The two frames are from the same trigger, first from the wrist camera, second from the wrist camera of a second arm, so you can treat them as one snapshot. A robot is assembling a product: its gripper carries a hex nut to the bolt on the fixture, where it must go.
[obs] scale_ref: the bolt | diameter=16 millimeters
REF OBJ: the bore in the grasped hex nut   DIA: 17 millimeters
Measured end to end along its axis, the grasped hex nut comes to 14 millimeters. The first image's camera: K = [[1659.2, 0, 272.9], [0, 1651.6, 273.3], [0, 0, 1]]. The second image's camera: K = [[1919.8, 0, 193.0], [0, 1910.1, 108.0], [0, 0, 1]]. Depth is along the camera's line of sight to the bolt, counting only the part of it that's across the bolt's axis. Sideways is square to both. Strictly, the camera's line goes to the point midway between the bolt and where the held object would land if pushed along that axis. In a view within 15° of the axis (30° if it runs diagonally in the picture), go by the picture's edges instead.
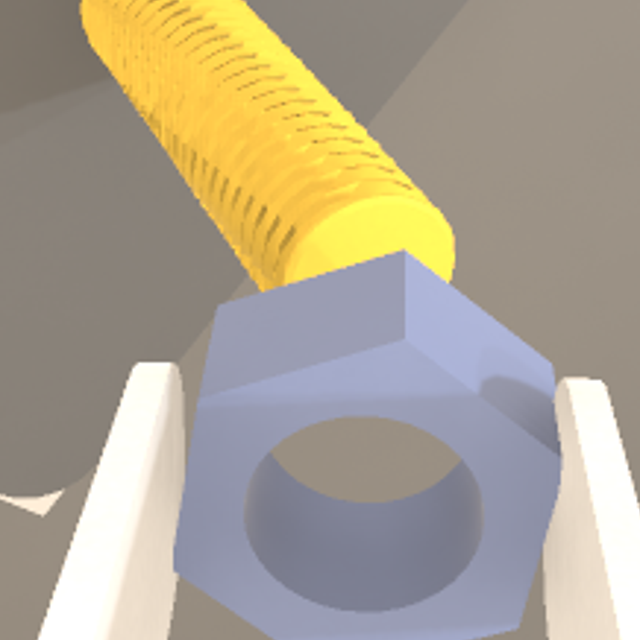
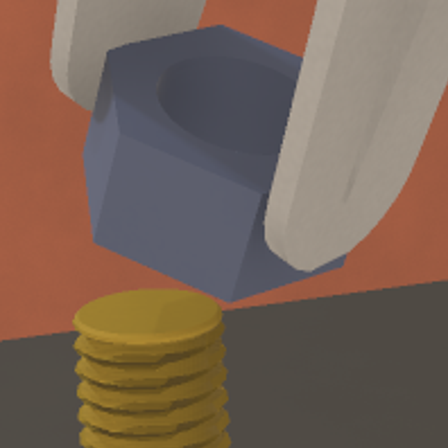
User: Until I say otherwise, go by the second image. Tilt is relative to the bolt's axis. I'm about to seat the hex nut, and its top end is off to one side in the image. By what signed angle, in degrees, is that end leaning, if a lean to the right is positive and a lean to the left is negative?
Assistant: 14°
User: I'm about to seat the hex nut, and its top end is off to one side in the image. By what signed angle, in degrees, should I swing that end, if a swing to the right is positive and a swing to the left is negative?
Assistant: -14°
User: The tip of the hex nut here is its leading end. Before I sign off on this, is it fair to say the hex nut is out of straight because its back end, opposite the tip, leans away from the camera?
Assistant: No
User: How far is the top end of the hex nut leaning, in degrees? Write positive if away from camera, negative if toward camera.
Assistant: -21°
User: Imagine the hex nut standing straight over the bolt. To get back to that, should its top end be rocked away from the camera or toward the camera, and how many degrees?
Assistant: Away from the camera, 21 degrees.
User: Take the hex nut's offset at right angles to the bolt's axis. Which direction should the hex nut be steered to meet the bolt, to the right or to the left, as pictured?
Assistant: It should be steered to the left.
